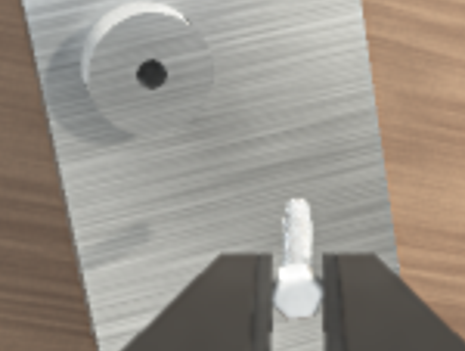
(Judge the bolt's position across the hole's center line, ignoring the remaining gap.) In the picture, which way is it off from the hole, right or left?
right

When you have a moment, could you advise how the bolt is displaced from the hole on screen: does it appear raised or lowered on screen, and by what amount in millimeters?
Lowered, 13.1 mm

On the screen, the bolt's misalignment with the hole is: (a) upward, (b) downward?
(b) downward

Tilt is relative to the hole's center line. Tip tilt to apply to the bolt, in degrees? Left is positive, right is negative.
+14.8°

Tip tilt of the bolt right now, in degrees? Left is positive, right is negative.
-14.8°

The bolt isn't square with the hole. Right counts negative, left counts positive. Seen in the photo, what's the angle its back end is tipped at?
14.8°
